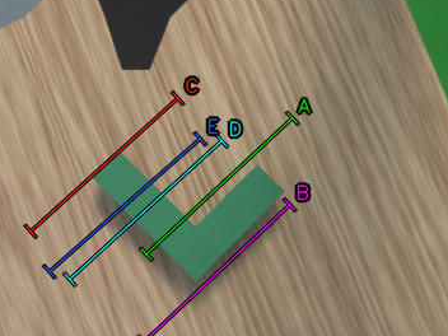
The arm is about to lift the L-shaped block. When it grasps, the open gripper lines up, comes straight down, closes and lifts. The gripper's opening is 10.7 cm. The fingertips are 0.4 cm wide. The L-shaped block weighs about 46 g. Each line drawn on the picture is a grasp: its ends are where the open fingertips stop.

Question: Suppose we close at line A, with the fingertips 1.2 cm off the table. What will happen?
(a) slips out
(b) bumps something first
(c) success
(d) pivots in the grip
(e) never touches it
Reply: c
